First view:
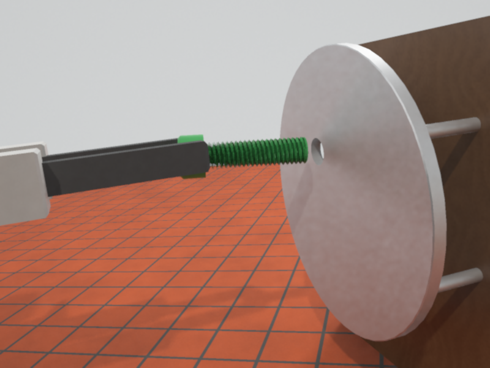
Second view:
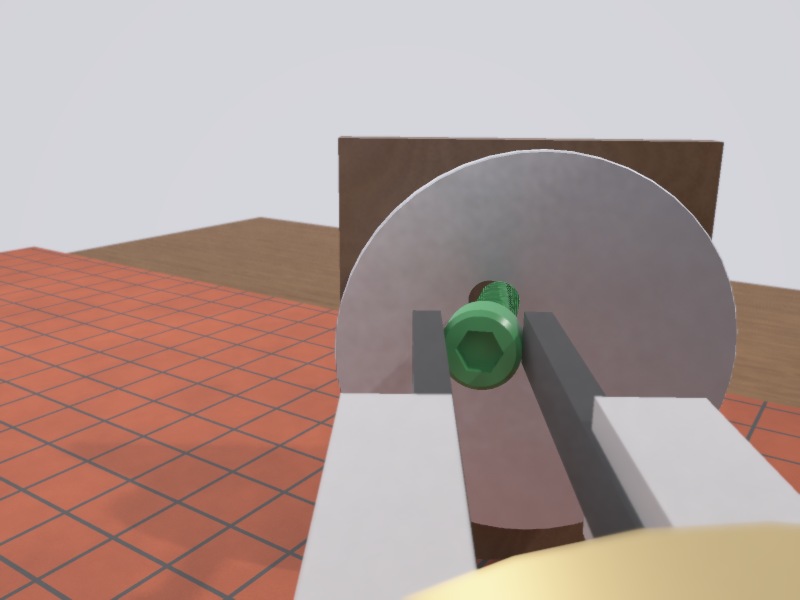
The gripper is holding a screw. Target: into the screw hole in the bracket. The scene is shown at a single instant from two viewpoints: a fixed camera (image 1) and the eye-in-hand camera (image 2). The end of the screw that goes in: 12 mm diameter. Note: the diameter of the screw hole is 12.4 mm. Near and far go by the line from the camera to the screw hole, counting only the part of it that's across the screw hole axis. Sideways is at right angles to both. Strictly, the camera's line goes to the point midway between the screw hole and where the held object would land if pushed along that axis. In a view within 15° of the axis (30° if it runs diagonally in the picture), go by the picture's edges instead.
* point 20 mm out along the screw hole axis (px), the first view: [275, 158]
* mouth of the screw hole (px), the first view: [317, 151]
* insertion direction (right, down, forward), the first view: [0.94, -0.16, 0.30]
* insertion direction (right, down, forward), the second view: [0.01, -0.27, 0.96]
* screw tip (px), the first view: [305, 150]
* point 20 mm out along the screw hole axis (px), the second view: [496, 320]
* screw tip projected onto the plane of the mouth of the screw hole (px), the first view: [319, 147]
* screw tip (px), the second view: [499, 300]
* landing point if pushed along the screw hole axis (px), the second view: [496, 294]
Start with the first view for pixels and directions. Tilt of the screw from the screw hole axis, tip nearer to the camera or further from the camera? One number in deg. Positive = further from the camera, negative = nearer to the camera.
-11
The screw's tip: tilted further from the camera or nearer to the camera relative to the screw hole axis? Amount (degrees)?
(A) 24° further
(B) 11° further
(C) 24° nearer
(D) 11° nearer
D
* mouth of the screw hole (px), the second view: [488, 300]
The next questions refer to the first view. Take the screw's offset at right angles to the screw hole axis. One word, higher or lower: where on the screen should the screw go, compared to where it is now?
lower
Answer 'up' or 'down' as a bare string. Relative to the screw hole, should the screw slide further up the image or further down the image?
down
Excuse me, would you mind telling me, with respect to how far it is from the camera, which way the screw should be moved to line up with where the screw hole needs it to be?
Farther from the camera
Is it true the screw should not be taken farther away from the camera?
No
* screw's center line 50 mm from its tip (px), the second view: [481, 345]
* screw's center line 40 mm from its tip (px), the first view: [214, 155]
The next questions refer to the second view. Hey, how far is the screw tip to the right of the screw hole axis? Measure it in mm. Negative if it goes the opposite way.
2.9
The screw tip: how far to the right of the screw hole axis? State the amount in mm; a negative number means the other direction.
2.9
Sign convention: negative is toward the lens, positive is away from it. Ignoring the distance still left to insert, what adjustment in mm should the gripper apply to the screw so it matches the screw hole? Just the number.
0.8
